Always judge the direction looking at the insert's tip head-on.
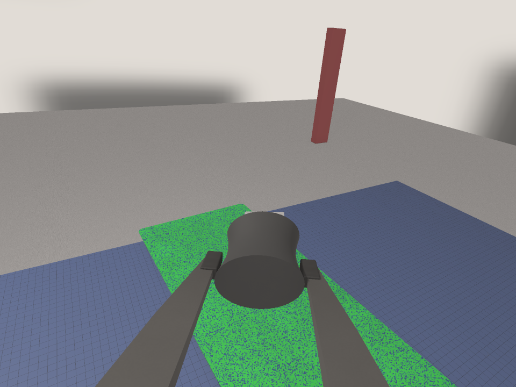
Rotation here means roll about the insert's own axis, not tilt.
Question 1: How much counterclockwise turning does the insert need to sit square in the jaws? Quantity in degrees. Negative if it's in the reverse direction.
5
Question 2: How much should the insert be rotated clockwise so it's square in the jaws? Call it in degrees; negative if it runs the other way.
-5
